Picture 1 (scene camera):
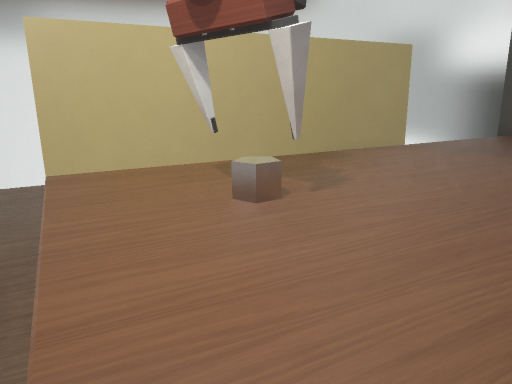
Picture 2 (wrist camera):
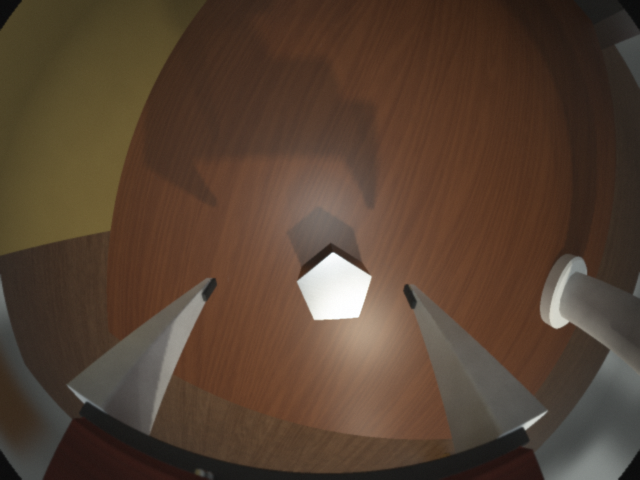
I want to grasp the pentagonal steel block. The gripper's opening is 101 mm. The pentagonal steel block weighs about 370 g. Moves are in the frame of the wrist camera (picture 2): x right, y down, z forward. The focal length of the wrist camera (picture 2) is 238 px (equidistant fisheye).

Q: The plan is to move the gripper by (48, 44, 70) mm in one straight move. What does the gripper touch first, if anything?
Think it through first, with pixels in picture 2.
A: Path of the gripper's tip: (308, 286) to (369, 320)
Height above the table: 56 mm to -7 mm
After 85 mm, a finger hits the table at (423, 317).
Answer: The table

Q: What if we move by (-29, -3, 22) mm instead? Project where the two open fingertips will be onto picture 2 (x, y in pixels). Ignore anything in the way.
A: (191, 269) and (345, 277)

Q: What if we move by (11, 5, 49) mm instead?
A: (258, 277) and (395, 280)
